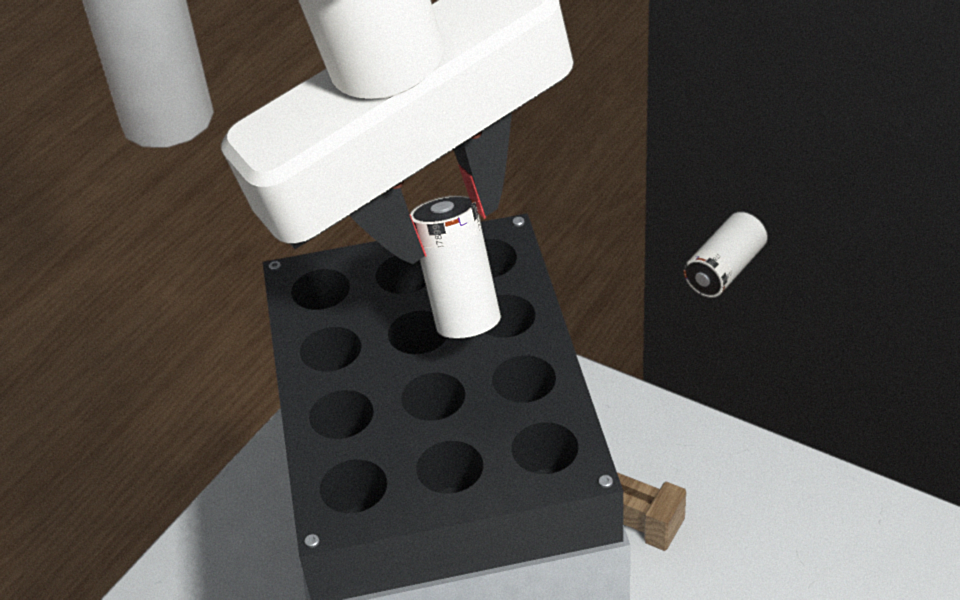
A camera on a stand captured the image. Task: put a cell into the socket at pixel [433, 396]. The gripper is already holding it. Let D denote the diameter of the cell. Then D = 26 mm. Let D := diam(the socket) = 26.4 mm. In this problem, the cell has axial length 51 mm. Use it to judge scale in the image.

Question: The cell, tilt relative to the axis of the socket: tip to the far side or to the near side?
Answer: near side
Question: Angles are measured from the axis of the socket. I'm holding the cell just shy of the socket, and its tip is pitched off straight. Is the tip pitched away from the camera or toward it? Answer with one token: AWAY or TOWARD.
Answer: TOWARD
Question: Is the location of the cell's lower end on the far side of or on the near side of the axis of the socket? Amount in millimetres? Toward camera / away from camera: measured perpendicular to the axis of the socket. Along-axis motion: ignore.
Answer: far side, 11 mm
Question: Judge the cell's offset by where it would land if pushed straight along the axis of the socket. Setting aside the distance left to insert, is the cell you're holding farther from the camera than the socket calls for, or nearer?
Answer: Farther
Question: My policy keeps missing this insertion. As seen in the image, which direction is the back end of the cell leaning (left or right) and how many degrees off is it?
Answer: Left, 6 degrees
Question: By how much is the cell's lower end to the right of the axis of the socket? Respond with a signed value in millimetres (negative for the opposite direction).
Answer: 18
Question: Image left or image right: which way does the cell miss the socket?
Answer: Image right
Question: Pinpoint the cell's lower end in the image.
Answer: x=468, y=323
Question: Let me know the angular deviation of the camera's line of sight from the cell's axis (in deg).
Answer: 65°
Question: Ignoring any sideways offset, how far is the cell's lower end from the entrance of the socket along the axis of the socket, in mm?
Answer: 29 mm
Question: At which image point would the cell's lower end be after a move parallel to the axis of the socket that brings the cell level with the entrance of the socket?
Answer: x=474, y=372
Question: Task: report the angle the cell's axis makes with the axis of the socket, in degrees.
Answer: 20°
